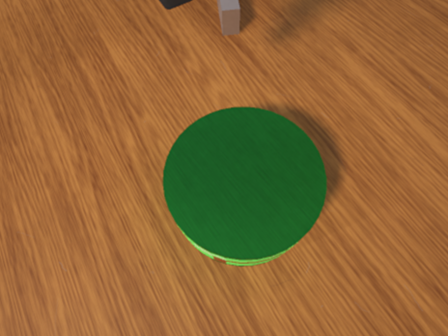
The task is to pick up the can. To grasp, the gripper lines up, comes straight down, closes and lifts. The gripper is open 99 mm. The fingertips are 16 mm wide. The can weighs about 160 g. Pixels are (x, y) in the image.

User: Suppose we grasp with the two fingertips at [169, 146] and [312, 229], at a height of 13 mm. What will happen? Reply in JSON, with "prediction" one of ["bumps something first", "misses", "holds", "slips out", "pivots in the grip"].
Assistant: {"prediction": "holds"}
